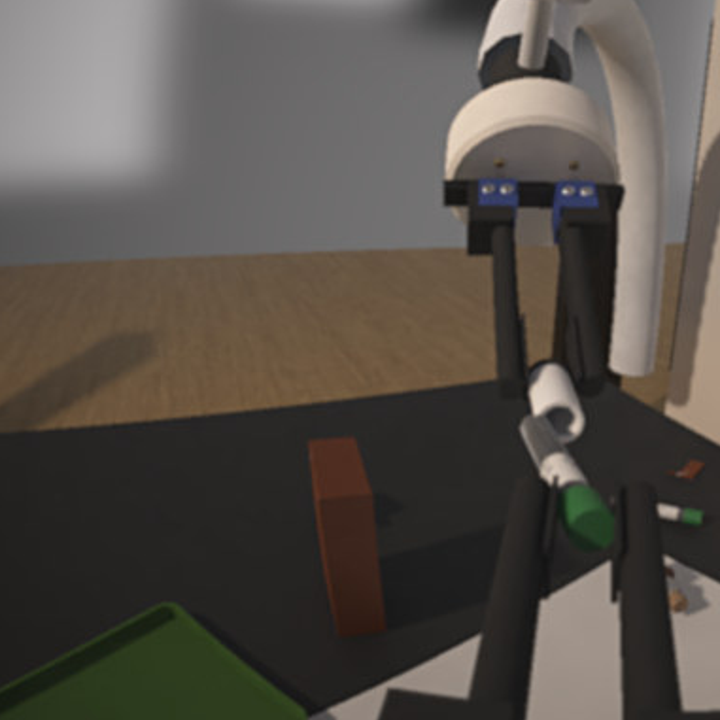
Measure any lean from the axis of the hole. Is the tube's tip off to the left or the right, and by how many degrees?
The left, 7°
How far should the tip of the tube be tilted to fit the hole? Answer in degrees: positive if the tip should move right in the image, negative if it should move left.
+7°
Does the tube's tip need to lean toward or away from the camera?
It needs to lean toward the camera.
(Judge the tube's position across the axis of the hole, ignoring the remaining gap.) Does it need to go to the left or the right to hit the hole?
right
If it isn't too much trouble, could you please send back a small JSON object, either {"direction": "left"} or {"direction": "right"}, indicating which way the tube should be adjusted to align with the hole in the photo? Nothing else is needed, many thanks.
{"direction": "right"}
